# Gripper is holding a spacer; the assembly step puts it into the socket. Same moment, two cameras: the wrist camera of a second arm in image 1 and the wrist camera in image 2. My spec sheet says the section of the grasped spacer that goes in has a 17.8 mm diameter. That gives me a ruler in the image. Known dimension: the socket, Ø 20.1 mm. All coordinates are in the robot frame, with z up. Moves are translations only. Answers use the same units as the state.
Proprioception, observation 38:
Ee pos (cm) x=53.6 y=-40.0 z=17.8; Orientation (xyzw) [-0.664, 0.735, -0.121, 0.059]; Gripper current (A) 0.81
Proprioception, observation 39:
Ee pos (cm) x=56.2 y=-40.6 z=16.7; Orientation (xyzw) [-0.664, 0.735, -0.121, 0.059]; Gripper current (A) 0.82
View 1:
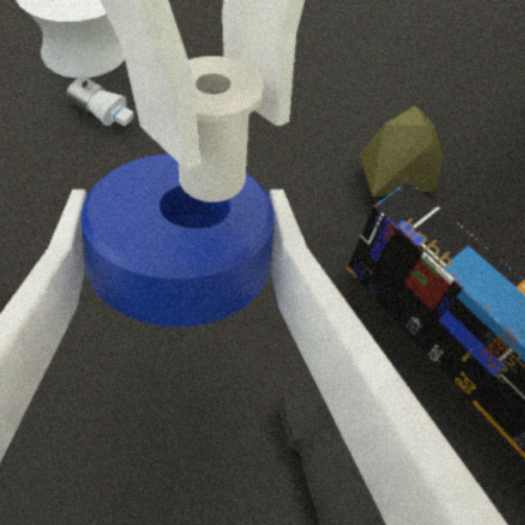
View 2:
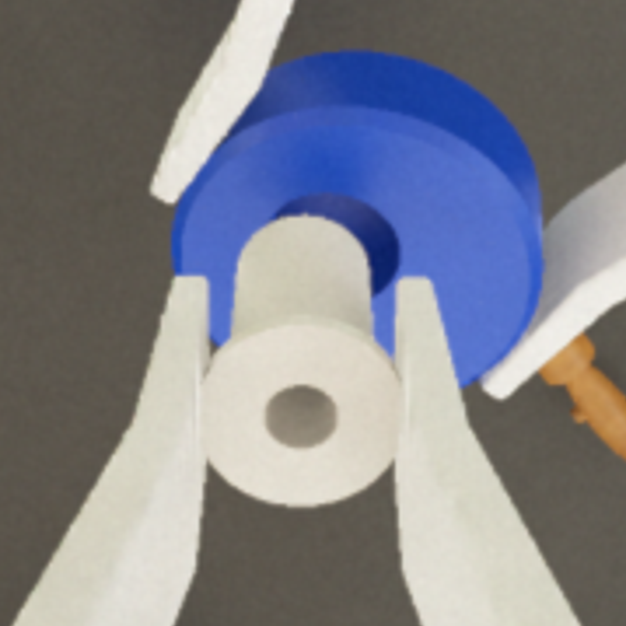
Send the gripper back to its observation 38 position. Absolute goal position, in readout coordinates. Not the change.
x=53.6 y=-40.0 z=17.8

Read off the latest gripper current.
0.82 A
